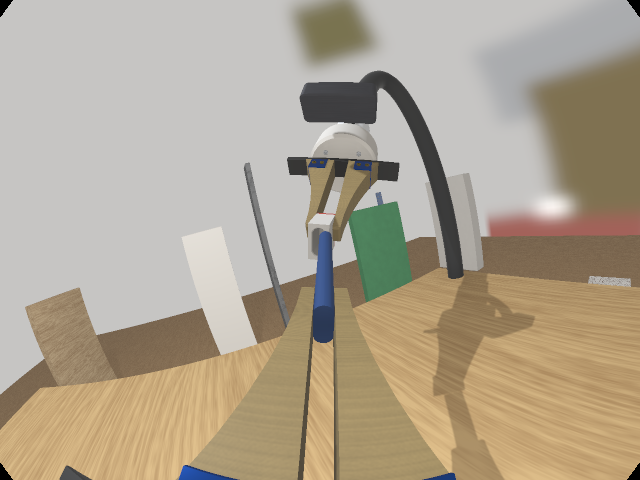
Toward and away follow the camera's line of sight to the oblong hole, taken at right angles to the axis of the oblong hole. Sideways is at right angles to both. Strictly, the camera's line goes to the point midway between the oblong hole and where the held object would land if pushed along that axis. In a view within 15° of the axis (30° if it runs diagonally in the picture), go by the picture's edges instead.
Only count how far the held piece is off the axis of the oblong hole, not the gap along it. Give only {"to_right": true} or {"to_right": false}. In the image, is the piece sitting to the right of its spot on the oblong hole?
{"to_right": true}

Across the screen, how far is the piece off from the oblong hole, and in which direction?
5.0 mm to the right

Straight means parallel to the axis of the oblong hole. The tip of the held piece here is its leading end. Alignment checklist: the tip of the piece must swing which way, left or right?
right

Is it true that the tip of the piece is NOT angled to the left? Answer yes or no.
no

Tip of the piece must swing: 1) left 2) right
2
